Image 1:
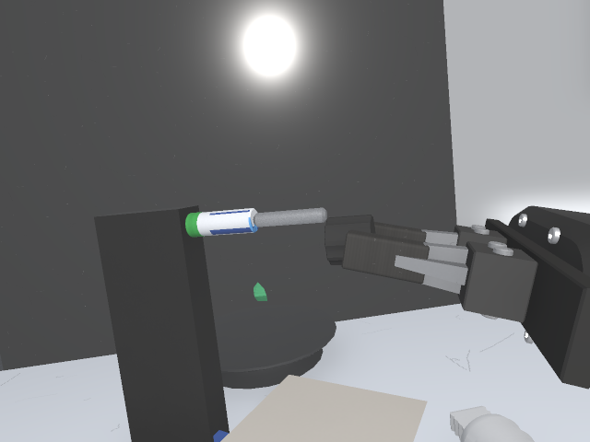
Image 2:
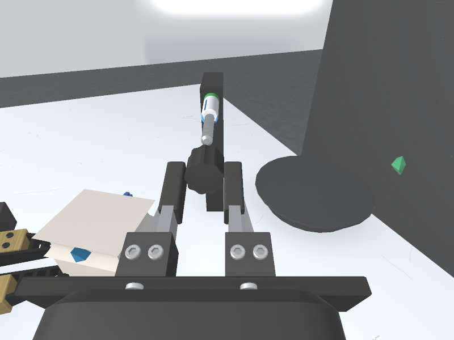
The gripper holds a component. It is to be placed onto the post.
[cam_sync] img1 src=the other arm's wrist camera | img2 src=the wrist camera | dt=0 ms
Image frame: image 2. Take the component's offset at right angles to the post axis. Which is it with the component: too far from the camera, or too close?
Too far from the camera, 10.7 mm.

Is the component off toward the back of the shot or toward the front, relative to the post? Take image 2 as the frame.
Toward the back
